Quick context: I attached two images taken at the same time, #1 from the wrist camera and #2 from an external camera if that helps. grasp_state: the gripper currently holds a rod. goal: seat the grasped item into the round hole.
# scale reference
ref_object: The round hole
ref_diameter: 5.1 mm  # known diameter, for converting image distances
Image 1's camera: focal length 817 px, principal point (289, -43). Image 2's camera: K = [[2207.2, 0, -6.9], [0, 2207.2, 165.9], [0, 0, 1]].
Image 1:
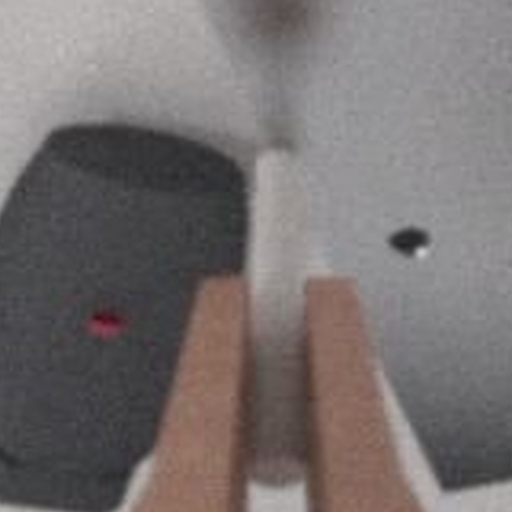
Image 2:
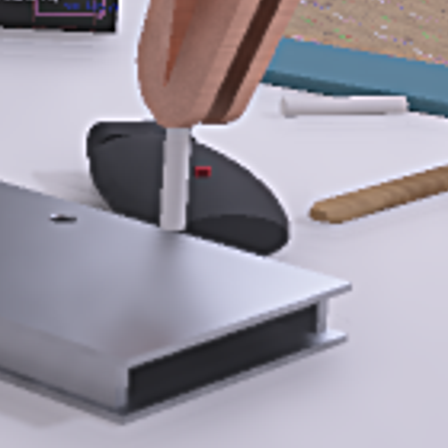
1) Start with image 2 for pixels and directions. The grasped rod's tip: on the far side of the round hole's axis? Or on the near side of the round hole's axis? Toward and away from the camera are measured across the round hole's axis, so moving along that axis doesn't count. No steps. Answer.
Near side
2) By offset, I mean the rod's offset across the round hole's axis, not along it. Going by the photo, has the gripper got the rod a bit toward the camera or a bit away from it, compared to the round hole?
A bit toward the camera, 4 mm.
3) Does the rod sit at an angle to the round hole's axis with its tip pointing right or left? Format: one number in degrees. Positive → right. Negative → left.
0
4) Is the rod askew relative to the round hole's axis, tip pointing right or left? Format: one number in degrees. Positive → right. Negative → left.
0
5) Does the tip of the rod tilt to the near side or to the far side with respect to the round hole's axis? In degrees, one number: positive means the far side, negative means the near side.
1
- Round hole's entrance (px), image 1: (409, 243)
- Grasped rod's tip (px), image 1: (276, 165)
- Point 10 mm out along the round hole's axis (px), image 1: (420, 312)
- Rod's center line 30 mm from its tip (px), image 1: (277, 415)
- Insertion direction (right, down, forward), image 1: [-0.01, -0.51, 0.86]
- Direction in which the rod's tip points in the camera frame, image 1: [-0.01, -0.51, 0.86]
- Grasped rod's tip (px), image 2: (172, 227)
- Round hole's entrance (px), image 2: (62, 218)
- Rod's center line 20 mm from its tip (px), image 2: (178, 130)
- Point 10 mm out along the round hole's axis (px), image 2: (65, 170)
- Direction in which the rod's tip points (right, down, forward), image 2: [-0.04, 0.96, 0.27]
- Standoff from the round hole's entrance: 1 mm
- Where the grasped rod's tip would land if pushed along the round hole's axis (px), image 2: (172, 230)
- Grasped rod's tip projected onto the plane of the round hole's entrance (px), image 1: (276, 161)
